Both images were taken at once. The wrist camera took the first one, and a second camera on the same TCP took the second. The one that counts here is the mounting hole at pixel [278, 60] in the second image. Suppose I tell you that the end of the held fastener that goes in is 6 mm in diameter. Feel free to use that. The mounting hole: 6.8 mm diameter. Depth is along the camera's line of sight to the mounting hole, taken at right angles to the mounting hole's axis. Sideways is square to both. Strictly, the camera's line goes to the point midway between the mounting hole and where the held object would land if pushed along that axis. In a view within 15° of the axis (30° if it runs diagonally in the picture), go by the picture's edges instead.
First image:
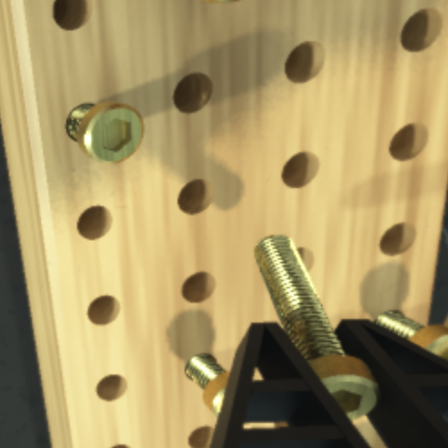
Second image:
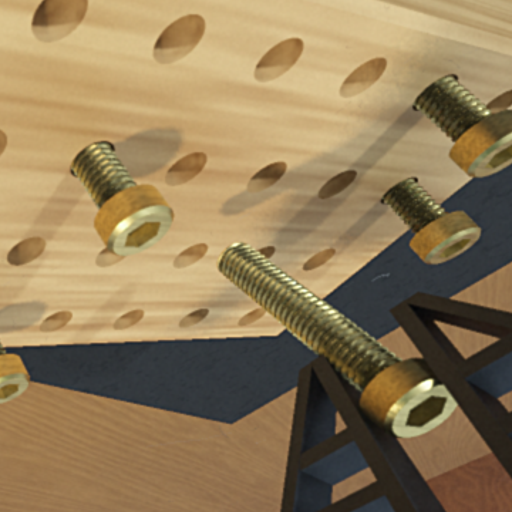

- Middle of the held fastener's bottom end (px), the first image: (272, 247)
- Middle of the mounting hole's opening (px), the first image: (103, 310)
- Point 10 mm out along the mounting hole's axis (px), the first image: (122, 331)
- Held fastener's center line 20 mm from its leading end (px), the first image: (302, 318)
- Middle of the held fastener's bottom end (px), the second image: (233, 257)
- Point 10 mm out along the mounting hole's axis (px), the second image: (324, 107)
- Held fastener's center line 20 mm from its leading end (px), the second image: (319, 326)
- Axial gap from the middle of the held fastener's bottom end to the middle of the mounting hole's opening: 10.9 mm
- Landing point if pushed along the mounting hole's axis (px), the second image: (197, 209)
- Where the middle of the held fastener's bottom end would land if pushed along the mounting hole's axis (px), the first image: (238, 230)

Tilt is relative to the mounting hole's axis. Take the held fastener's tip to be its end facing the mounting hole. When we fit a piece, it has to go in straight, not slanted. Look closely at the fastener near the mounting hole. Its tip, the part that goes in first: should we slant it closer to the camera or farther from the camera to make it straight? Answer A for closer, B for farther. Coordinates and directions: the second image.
A

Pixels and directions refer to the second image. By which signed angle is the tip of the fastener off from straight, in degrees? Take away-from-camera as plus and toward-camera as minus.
+18°

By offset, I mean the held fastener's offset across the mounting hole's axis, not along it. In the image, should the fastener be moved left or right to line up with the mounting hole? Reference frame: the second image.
Right

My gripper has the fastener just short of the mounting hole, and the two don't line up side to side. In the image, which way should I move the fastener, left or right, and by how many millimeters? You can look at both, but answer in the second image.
Right, 20.4 mm

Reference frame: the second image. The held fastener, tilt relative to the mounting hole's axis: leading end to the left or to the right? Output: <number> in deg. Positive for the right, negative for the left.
-12

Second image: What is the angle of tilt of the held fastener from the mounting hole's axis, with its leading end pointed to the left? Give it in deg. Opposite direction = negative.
+12

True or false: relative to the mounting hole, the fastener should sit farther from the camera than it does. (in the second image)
False

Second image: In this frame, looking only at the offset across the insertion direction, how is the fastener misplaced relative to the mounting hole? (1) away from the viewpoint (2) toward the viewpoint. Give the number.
1

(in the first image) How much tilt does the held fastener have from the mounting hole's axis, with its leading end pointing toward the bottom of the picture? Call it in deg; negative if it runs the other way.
-21
